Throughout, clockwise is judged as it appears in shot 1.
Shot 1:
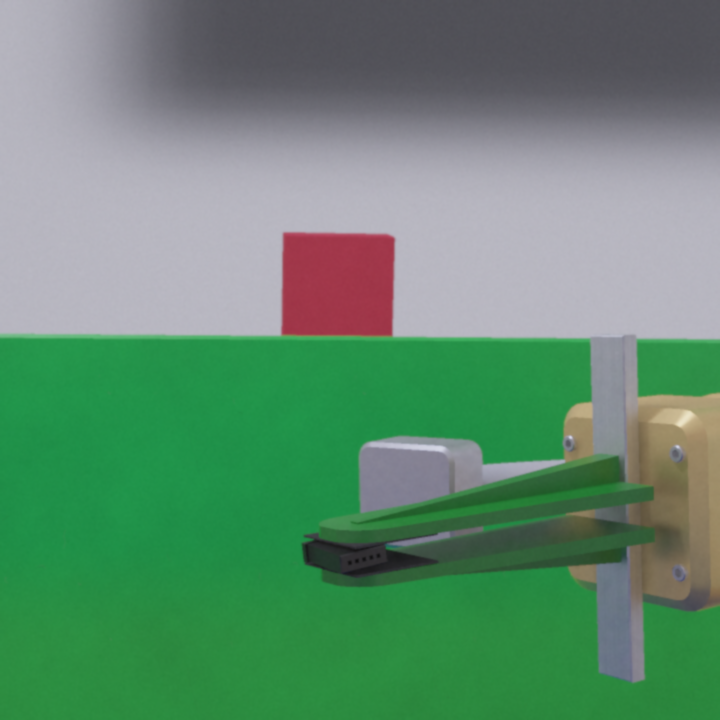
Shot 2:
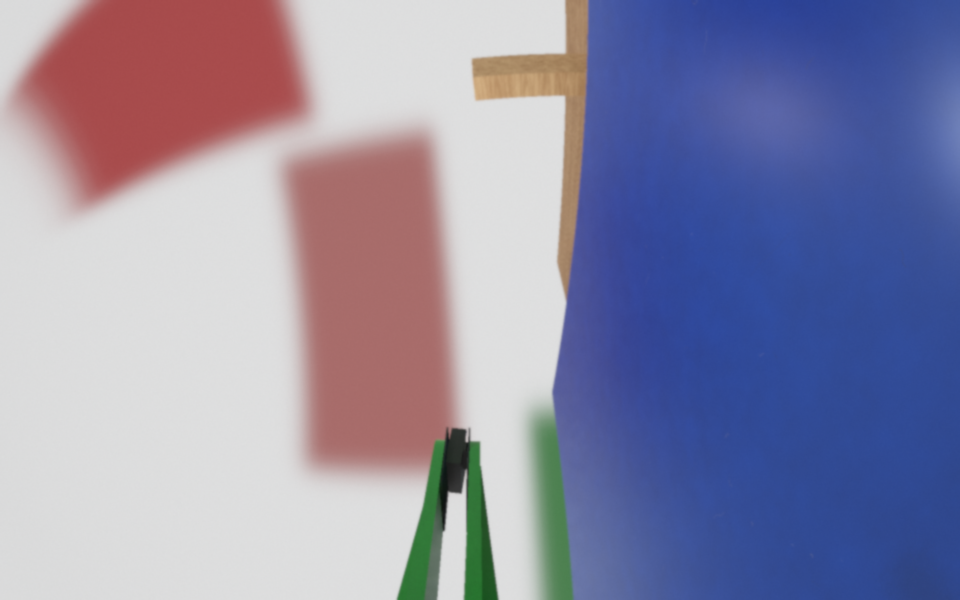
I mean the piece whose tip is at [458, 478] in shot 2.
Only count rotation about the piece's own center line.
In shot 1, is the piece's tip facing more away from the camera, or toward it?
Toward

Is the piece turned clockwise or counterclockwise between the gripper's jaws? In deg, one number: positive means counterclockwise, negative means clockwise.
5
